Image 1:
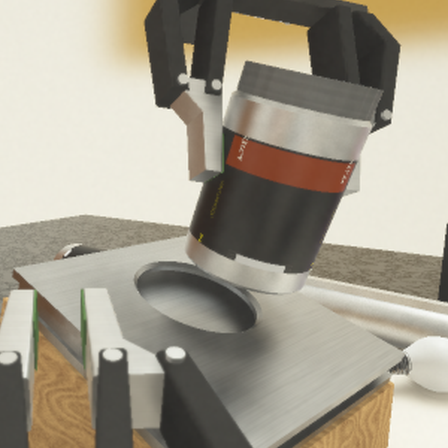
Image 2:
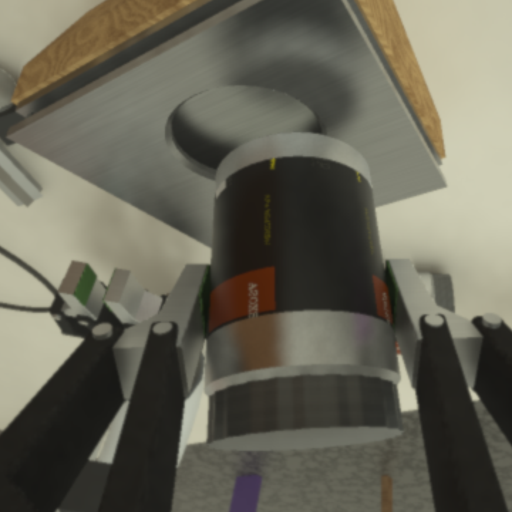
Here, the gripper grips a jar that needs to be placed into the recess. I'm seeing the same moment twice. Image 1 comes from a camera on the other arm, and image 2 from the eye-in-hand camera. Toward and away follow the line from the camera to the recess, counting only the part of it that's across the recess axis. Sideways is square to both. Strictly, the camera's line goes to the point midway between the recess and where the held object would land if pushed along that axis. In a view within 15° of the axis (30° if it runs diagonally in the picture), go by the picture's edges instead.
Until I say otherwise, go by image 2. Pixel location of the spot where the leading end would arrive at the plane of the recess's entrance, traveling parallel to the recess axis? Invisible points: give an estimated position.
(292, 142)
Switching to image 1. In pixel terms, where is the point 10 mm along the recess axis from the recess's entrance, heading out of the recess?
(203, 275)
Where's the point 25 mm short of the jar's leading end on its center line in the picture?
(258, 217)
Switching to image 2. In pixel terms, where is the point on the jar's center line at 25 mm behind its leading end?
(296, 237)
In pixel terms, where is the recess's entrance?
(247, 143)
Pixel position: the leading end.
(293, 178)
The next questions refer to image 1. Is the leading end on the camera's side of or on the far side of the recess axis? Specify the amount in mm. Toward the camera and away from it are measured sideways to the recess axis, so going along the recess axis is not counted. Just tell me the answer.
9.2 mm to the far side
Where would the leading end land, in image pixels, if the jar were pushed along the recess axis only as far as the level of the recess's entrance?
(229, 296)
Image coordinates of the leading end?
(241, 265)
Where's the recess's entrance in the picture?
(197, 293)
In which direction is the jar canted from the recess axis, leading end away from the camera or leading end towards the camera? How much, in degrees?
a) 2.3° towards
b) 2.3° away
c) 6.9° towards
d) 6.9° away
a
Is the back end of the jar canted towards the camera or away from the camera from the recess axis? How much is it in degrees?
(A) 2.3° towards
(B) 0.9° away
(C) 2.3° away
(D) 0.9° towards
C
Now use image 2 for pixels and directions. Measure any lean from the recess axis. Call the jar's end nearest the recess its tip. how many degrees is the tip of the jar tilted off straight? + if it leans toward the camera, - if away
-2.0°
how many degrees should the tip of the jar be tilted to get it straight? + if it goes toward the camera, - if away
+2.0°
